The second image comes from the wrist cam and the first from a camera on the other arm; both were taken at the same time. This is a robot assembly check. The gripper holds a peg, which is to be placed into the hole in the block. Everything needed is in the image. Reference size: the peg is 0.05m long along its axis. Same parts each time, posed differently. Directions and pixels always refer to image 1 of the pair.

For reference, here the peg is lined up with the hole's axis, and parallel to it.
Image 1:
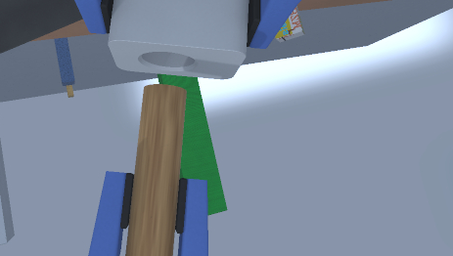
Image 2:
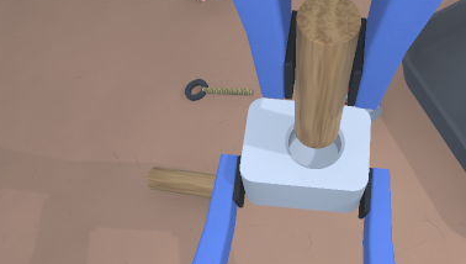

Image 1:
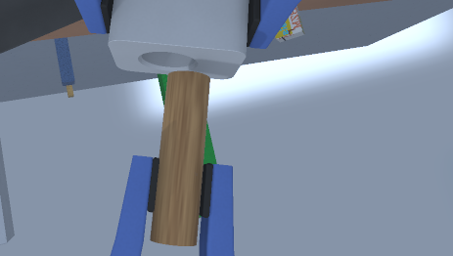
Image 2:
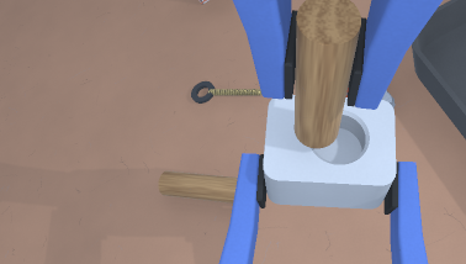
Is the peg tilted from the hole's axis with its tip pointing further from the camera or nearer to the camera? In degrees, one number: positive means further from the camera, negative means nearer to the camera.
0
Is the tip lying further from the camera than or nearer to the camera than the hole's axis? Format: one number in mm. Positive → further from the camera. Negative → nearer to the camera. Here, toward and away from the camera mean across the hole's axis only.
0
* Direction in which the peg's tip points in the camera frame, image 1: [0.10, -0.97, 0.22]
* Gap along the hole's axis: 4 mm
